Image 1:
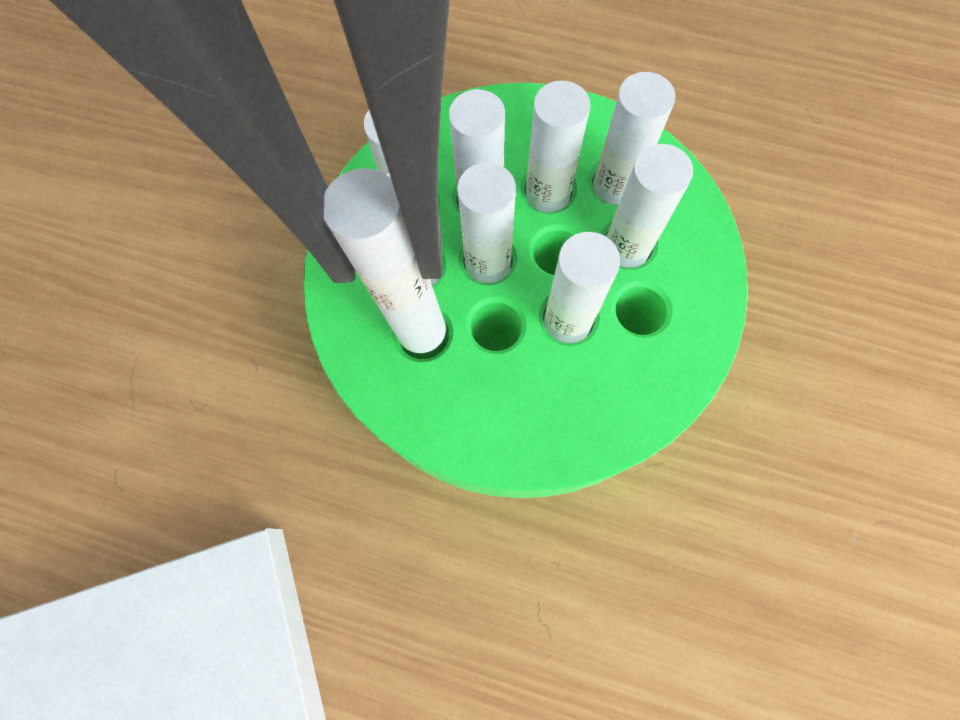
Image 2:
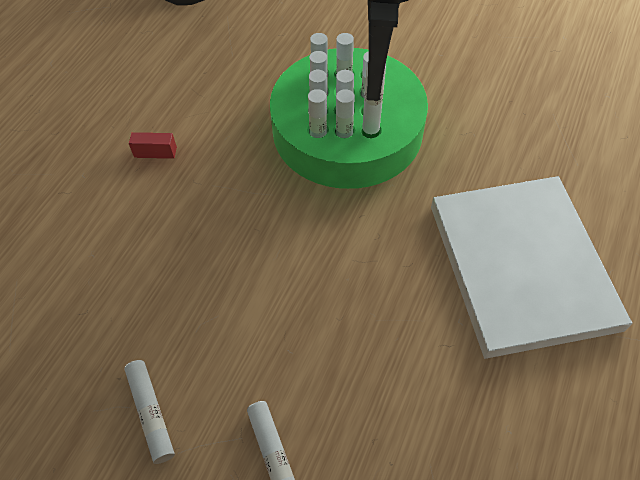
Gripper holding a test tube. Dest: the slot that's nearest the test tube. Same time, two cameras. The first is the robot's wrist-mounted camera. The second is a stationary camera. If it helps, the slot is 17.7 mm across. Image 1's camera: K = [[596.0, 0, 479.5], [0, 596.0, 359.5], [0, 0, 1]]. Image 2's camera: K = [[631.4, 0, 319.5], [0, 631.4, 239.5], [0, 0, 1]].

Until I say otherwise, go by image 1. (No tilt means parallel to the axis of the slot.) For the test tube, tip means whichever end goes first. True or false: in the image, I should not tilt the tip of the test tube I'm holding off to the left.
False
